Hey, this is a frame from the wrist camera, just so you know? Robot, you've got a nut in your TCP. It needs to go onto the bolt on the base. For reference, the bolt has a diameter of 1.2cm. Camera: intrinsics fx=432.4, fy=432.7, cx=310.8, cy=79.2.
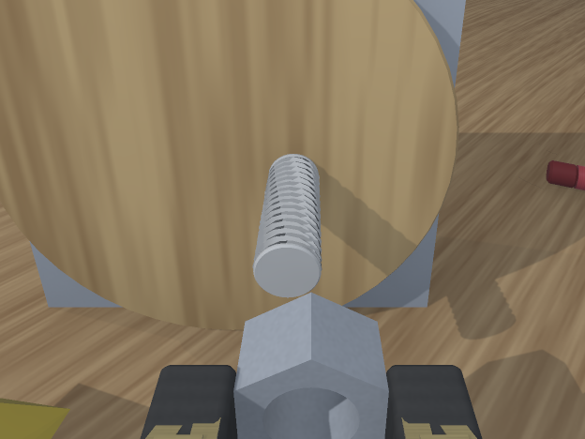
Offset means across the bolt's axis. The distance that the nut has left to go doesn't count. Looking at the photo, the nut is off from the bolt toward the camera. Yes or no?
No
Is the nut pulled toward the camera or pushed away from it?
pushed
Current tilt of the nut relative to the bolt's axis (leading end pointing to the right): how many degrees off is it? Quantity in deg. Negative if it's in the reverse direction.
0
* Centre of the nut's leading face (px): (311, 347)
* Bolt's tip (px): (287, 273)
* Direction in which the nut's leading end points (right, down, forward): [0.00, -0.35, 0.94]
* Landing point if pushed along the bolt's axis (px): (311, 292)
